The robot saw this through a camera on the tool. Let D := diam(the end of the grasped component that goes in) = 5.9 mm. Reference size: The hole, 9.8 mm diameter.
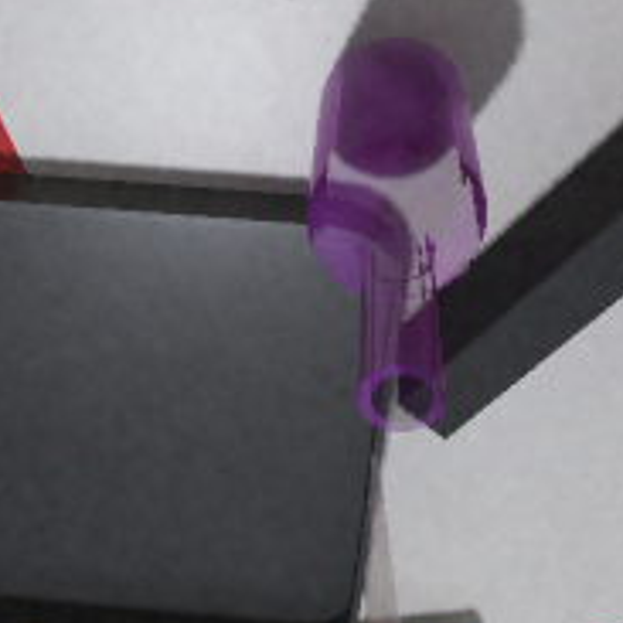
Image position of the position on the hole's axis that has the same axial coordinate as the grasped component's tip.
[401, 399]
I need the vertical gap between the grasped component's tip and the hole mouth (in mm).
0.2 mm
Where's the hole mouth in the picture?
[401, 399]
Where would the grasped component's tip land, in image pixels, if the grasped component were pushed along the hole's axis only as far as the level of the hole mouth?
[375, 457]
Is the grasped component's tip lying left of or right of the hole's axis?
left
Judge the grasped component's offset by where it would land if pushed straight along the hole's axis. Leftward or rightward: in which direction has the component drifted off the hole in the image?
Leftward
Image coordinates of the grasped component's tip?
[375, 457]
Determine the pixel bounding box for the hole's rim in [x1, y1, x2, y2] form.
[370, 374, 432, 423]
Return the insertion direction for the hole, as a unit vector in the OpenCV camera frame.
[0.09, -0.59, 0.80]
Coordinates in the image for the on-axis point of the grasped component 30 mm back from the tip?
[380, 590]
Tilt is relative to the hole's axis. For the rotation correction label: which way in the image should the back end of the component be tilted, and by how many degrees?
Left, 2°
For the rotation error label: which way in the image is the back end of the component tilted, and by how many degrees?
Right, 2°
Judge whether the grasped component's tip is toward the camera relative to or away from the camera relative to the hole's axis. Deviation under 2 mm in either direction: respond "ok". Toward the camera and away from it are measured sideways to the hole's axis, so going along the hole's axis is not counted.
away
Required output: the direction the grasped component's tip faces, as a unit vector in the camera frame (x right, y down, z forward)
[0.06, -0.58, 0.81]
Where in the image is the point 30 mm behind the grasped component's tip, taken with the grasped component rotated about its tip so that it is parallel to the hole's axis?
[375, 591]
